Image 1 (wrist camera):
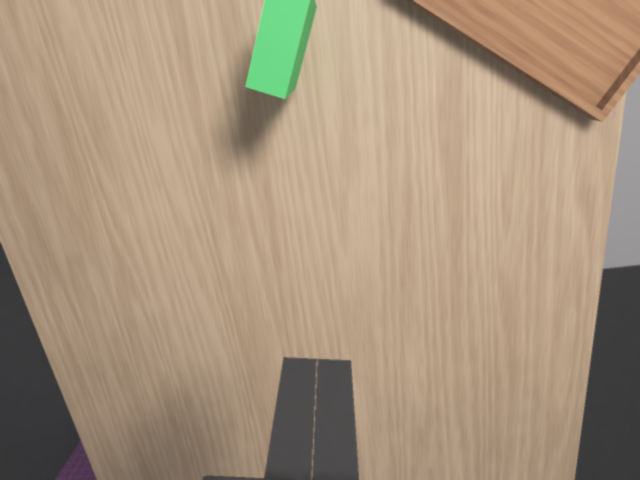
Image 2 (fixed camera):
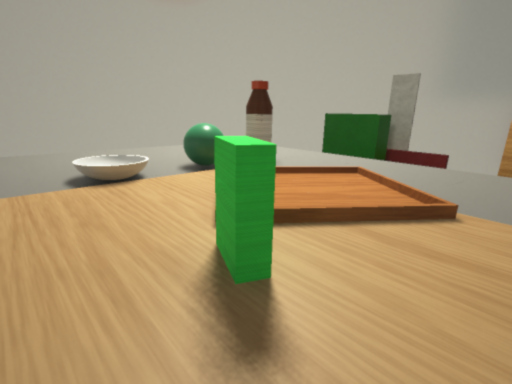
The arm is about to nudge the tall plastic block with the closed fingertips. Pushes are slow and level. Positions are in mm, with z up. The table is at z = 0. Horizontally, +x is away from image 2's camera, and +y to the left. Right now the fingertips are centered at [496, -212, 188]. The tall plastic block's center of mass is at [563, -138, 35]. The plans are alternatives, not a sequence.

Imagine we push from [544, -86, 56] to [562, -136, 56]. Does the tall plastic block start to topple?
Yes

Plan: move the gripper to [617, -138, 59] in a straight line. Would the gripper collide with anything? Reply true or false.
false

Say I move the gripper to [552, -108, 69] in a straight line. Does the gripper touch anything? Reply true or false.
false
